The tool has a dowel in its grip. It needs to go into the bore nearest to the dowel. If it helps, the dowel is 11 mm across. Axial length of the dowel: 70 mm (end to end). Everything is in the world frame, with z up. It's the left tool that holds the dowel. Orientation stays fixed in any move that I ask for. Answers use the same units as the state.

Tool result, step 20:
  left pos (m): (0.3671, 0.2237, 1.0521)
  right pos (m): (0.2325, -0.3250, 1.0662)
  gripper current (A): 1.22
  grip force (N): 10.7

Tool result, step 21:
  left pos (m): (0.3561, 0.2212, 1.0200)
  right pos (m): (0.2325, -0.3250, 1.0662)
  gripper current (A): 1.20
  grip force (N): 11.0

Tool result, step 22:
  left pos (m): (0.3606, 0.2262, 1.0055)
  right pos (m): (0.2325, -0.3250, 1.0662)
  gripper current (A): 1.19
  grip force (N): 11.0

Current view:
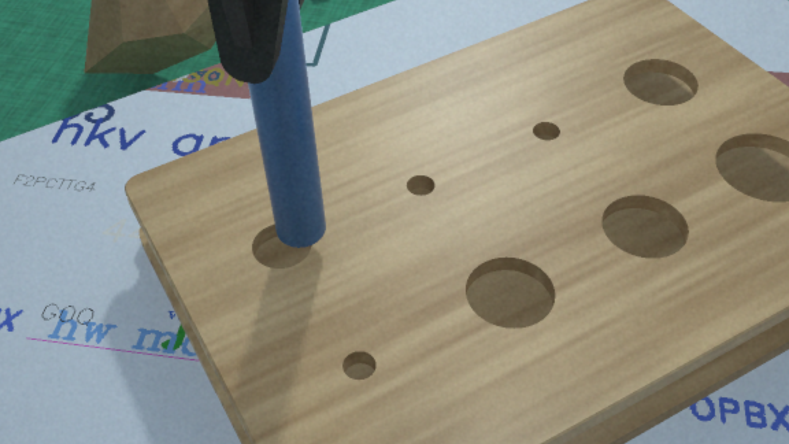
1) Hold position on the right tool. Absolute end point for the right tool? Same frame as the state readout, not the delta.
(0.2325, -0.3250, 1.0662)
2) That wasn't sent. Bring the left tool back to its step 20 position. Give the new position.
(0.3671, 0.2237, 1.0521)
